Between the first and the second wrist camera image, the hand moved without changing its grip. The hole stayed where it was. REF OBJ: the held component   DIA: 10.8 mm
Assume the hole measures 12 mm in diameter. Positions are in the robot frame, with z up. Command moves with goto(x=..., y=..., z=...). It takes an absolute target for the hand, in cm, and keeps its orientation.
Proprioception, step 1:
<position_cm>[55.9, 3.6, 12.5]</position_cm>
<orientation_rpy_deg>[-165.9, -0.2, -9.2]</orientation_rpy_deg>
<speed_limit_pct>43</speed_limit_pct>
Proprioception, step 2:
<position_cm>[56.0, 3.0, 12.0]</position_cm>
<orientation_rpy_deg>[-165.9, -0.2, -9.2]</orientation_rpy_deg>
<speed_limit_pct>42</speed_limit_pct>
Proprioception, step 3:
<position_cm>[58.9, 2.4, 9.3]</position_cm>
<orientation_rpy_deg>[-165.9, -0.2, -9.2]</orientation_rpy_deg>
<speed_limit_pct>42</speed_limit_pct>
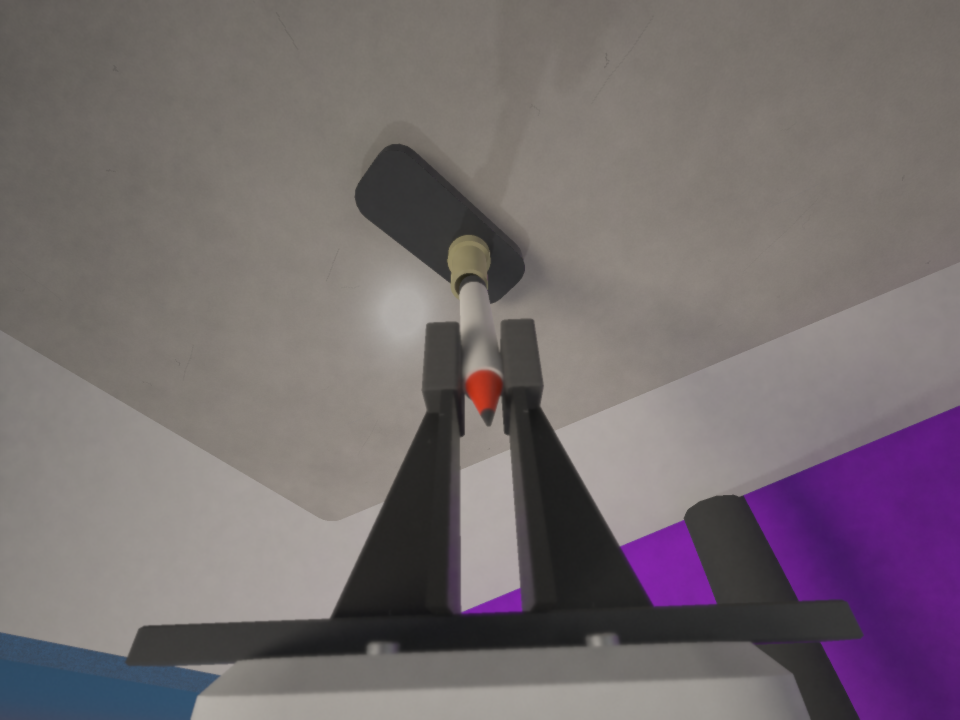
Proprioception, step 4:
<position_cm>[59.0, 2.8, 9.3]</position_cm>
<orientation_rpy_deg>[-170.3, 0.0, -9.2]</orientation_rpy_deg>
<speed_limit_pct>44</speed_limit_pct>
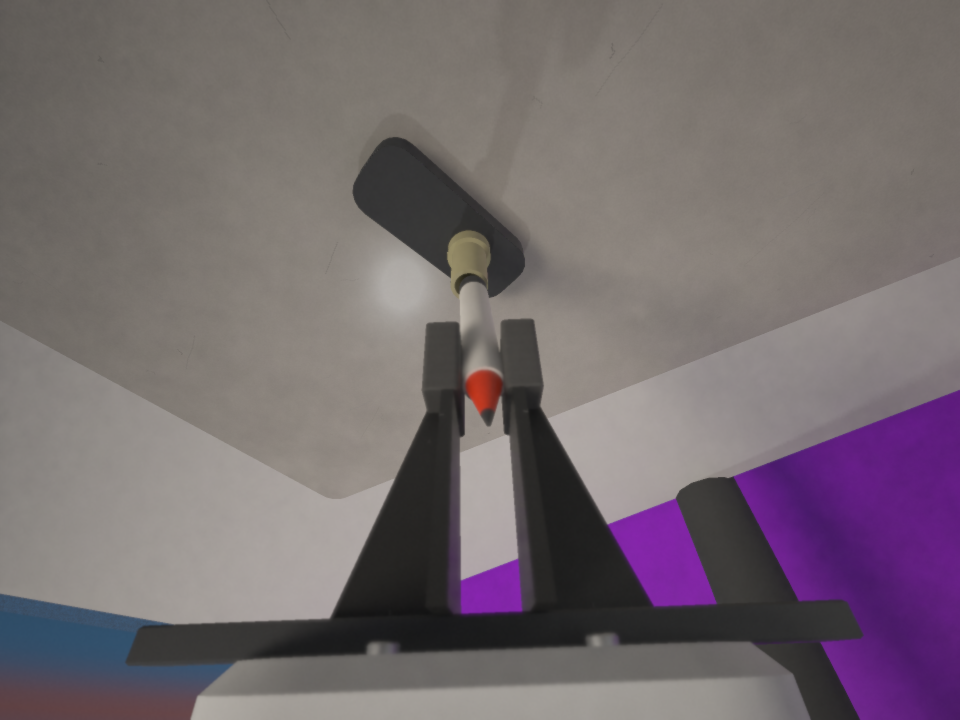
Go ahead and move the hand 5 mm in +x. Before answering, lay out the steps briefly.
Now at [59.0, 2.8, 9.3]
Move by [0.5, 0.0, 0.0]
x: 59.0 + 0.5 = 59.5
y: 2.8 + 0.0 = 2.8
z: 9.3 + 0.0 = 9.3
Final answer: goto(x=59.5, y=2.8, z=9.3)
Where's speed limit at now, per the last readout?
44%
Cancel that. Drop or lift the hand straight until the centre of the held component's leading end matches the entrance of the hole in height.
goto(x=59.0, y=2.8, z=9.1)
